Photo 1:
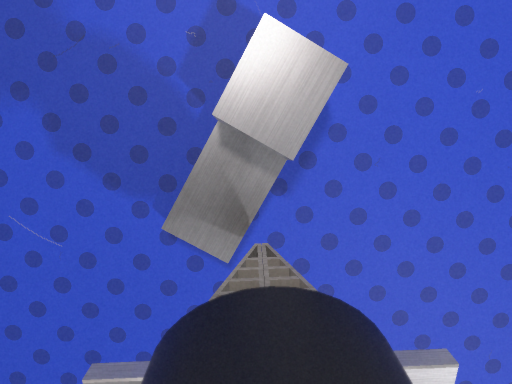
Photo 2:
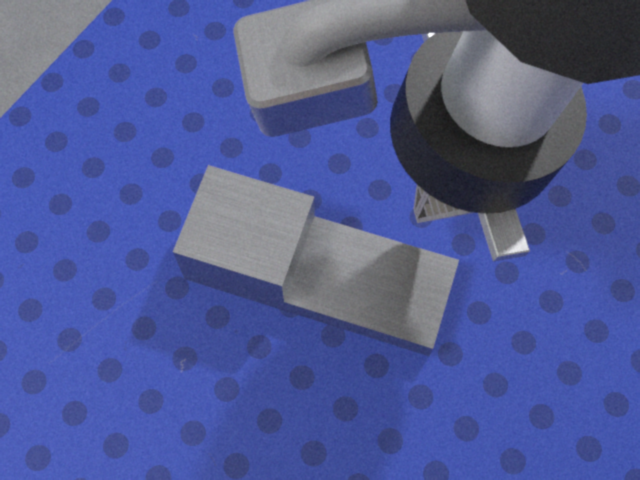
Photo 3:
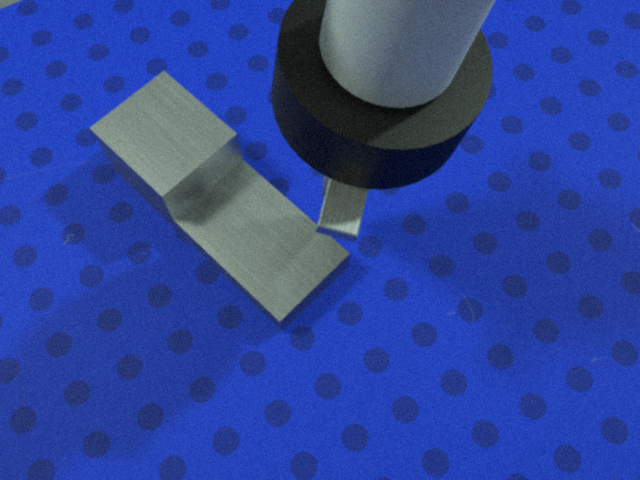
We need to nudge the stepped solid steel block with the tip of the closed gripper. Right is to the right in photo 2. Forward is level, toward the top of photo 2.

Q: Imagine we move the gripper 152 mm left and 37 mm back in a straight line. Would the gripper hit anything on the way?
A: Yes
